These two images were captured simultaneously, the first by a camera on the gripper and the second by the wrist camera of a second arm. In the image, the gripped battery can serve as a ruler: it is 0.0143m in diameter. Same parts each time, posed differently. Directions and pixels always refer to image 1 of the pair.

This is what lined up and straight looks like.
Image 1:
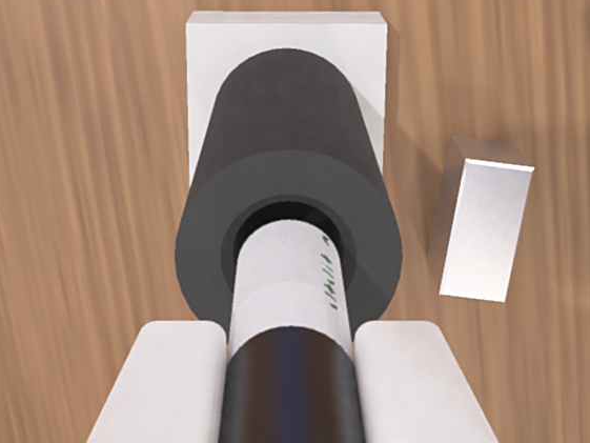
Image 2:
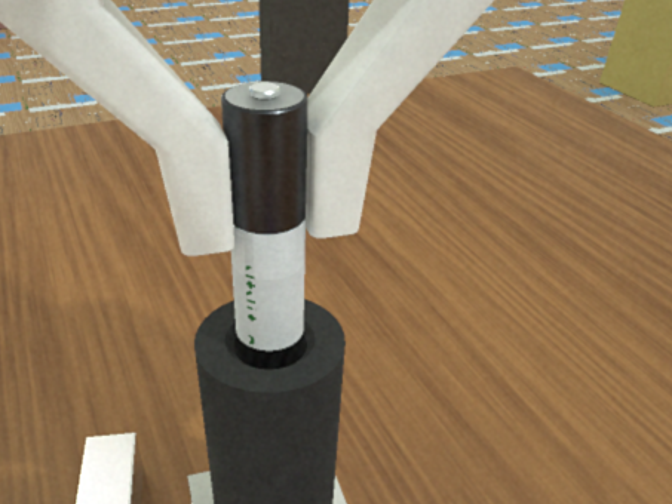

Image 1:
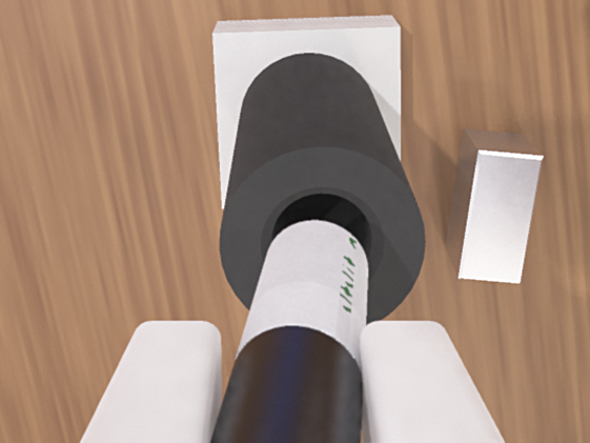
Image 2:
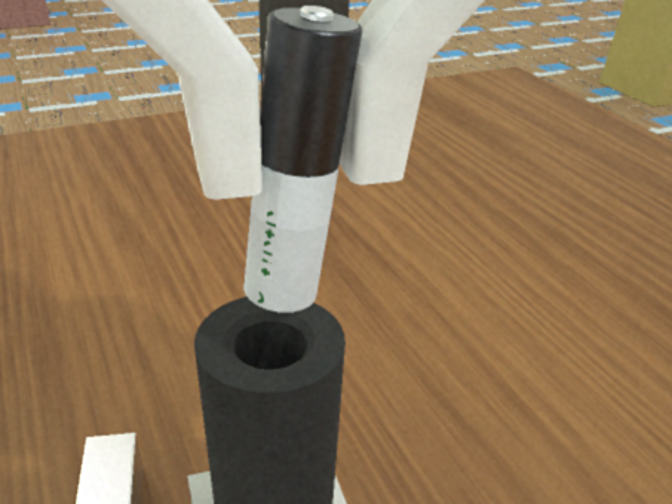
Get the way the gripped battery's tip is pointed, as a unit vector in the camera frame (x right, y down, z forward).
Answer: [0.12, -0.22, 0.97]
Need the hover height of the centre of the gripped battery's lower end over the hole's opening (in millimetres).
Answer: 15 mm

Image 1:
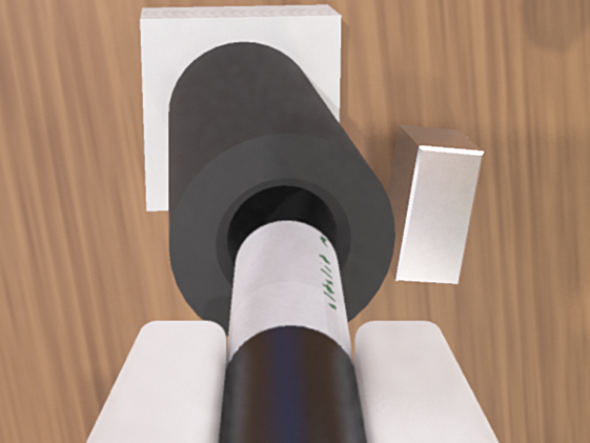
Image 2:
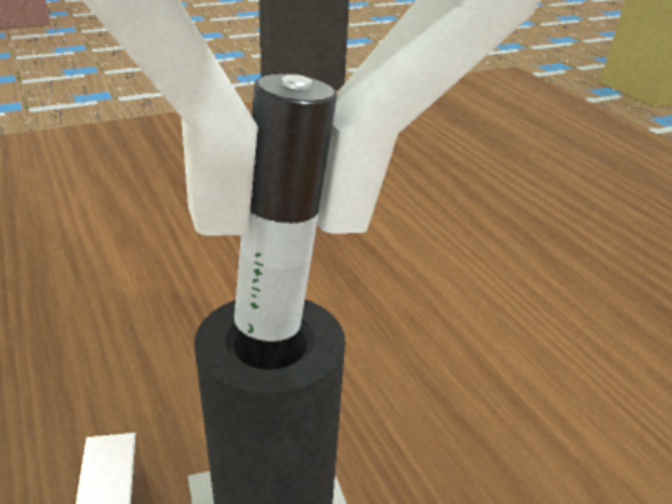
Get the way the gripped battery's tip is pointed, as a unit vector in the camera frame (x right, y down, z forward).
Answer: [-0.01, -0.22, 0.98]
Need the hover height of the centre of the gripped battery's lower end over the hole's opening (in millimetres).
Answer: 3 mm
